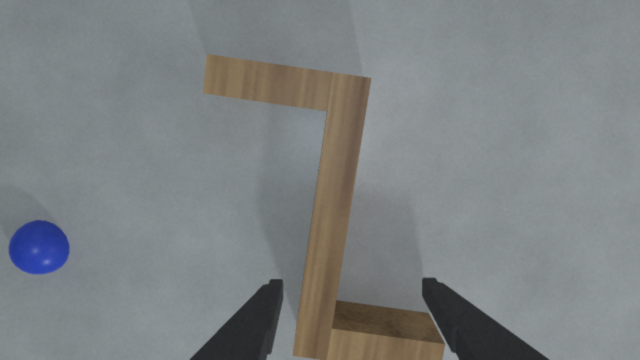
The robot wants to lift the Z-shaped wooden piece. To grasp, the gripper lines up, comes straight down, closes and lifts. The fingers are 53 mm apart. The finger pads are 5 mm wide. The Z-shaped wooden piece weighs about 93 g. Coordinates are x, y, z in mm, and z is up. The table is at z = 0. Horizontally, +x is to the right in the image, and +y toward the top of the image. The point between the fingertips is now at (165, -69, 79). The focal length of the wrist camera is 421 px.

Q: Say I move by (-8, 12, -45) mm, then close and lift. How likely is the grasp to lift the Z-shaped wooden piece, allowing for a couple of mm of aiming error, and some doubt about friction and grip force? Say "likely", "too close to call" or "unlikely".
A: too close to call
